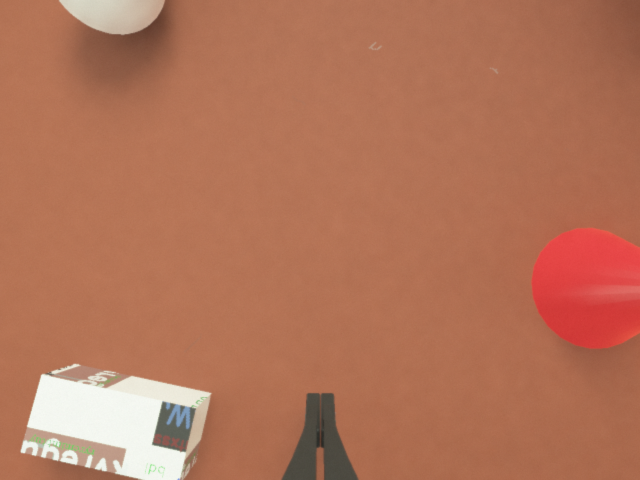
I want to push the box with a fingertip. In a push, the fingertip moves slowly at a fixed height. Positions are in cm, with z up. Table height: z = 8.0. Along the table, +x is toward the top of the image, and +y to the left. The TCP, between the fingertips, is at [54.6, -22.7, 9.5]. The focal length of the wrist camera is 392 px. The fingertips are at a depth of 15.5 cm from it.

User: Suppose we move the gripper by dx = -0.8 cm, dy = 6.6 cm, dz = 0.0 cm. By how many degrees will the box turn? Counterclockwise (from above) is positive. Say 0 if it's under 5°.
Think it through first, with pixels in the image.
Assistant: The push goes from [320, 400] to [153, 421].
In the image, it goes mostly left.
The center of mass is at [122, 420]. Projected to the push's height, it's at [116, 424].
The push's line passes through the center of mass.
Pushing left, through the center of mass, slides it with almost no turn.
Answer: 0

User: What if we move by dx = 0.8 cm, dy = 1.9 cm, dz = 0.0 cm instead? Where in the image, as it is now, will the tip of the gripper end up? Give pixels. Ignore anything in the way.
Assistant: [273, 379]
